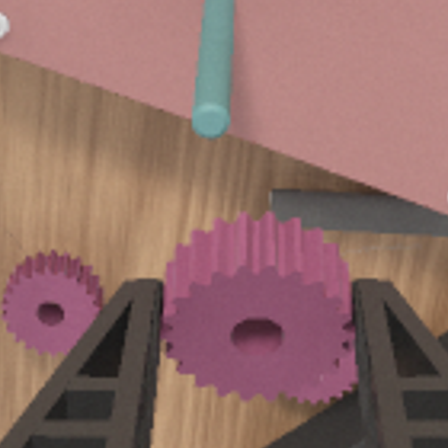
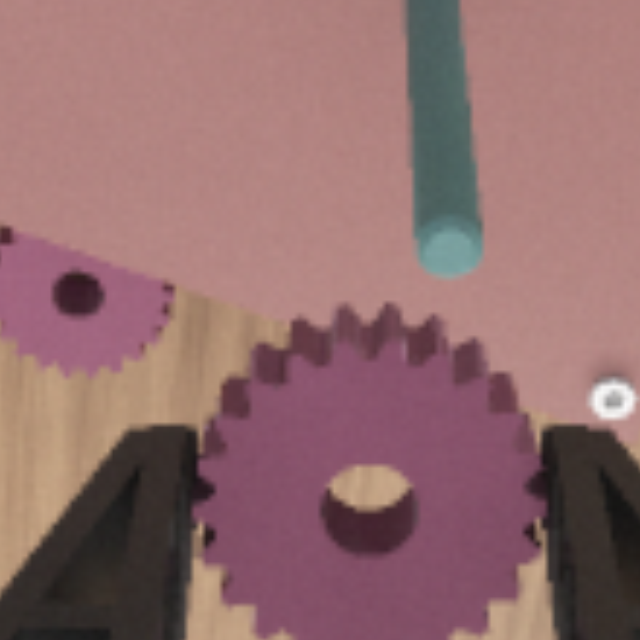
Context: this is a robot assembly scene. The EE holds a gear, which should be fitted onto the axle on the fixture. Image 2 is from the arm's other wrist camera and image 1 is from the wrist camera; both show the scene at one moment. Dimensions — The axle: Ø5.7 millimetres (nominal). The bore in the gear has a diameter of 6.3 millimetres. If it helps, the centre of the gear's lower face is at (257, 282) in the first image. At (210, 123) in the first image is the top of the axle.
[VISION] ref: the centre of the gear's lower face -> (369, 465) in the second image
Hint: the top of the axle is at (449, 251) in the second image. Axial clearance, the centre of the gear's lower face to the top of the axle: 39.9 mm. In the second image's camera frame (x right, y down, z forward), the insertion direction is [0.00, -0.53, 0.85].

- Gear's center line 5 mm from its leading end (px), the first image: (257, 311)
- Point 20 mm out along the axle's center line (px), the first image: (206, 181)
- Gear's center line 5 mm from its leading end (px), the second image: (369, 489)
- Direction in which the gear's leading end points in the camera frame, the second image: [0.00, -0.31, 0.95]
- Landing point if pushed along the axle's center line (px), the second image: (367, 205)
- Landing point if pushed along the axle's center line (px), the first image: (256, 149)
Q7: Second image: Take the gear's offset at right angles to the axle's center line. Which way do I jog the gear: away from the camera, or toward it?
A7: away
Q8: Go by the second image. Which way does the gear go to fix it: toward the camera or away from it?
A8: Away from the camera, 4.5 mm.
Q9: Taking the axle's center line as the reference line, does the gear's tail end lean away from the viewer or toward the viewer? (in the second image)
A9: Toward
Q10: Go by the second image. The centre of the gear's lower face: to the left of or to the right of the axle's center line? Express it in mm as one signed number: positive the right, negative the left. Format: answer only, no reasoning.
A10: -6.6
